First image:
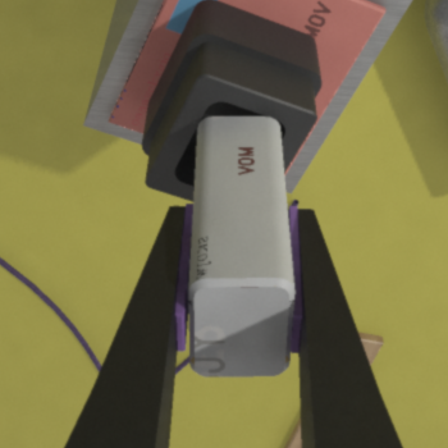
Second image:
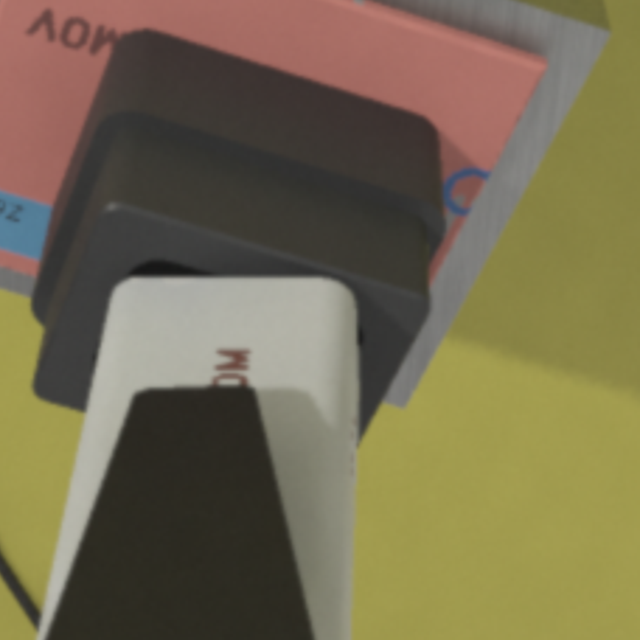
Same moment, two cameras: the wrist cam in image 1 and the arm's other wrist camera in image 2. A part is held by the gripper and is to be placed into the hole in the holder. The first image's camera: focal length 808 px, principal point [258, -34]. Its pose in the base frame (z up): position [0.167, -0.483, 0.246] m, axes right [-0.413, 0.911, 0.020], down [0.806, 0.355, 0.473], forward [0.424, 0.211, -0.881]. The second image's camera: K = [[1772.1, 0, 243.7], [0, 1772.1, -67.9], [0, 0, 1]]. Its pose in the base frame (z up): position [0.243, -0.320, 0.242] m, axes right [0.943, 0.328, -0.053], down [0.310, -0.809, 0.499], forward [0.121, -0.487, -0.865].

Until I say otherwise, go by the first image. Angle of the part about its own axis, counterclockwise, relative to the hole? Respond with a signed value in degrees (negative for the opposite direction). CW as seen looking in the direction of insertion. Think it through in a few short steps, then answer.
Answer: Across its tip, its midline runs from [202, 158] to [274, 158]
Matched to the hole, that would run from [205, 147] to [270, 169]
So it's rolled about 23° counterclockwise
So: 23
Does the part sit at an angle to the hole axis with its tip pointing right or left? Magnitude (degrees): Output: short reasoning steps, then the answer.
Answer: Tip at [238, 158]
30 mm back along its center line: [240, 267]
If it were straight, that would be at [238, 270]
The difference has a component of 1.9 px right
At about 5.51 px/mm, that's 1.9 / 5.51 = 0.3 mm
Its back end leans asin(0.3 / 30) = 1° that way, so its tip points left
So: 1 degree left
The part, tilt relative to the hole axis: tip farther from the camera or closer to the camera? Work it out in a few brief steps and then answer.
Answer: If it were straight, the part would be seen about 42° from end-on
It's seen about 40° from end-on
Its back end leans 42 - 40 = 2° closer to the camera, so its tip points farther from the camera
So: Farther
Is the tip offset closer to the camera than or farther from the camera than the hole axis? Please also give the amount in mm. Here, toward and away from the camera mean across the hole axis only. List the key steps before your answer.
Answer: The first image: tip at [238, 158], hole at [229, 152]
The second image: tip at [237, 340], hole at [226, 351]
Let g be the gap along the axis, d the offset away from the first image's camera, and s the offset to the right in the first image
s ≈ 2.0 mm
In the first image it looks 1.2 mm out along the axis: 0.66 g + 0.75 d - 0.01 s = 1.2
In the second image it looks 0.9 mm across the axis (right is positive): 0.99 d - 0.14 s = 0.9
Solving: g = 0.5 mm, d = 1.2 mm
So: 1.2 mm farther
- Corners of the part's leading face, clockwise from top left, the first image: [202, 117], [276, 117], [272, 196], [202, 196]
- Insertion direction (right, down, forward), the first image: [-0.02, -0.47, 0.88]
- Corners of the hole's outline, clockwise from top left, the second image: [137, 250], [374, 322], [310, 446], [83, 380]
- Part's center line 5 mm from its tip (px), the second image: [232, 376]
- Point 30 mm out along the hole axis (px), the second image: [204, 604]
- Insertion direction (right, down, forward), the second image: [0.05, -0.50, 0.86]
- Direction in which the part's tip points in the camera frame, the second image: [0.08, -0.49, 0.87]
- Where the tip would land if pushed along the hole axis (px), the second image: [237, 336]
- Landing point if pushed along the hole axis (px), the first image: [238, 156]
